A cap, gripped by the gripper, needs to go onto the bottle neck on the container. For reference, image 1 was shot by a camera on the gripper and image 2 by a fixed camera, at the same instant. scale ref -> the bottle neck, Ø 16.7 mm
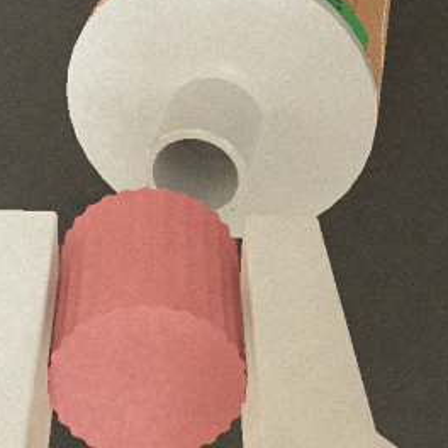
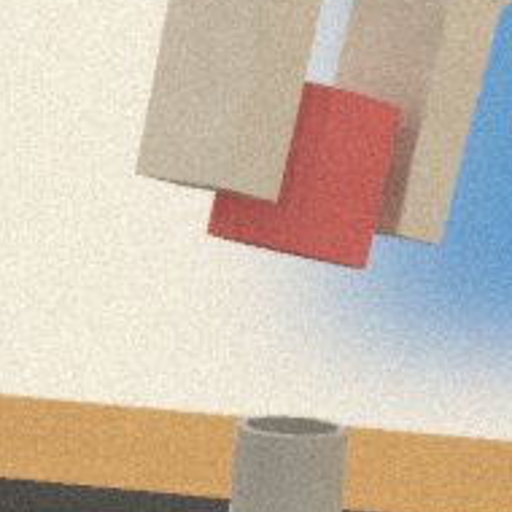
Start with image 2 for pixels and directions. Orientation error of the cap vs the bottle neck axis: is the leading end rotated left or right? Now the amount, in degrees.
Left, 9°
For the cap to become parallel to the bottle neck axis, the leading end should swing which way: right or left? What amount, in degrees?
Right, 9°
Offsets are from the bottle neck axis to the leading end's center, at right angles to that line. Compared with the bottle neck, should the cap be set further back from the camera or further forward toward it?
Further forward
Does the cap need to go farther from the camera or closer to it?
Closer to the camera, by 0.7 mm.
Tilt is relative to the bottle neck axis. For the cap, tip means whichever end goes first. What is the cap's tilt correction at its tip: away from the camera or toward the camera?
The tip needs 8° away from the camera.
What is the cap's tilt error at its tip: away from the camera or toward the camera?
The tip is off by 8° toward the camera.
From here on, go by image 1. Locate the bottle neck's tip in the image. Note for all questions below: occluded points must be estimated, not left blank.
(195, 176)
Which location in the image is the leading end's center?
(149, 261)
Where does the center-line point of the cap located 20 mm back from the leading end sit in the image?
(147, 360)
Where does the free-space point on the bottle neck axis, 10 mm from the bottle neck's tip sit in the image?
(183, 212)
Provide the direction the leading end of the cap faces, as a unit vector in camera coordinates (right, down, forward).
[0.01, -0.46, 0.89]
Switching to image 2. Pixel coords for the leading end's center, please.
(285, 251)
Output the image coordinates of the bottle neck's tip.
(292, 425)
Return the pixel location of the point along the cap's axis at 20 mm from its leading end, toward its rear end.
(315, 121)
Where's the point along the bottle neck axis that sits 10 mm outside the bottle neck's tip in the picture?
(297, 359)
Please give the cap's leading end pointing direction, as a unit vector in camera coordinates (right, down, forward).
[-0.21, 0.97, -0.10]
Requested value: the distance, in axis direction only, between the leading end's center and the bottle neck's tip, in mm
25.7 mm
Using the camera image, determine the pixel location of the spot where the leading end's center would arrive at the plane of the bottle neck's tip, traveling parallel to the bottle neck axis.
(272, 423)
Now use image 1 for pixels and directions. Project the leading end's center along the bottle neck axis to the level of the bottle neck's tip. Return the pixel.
(184, 161)
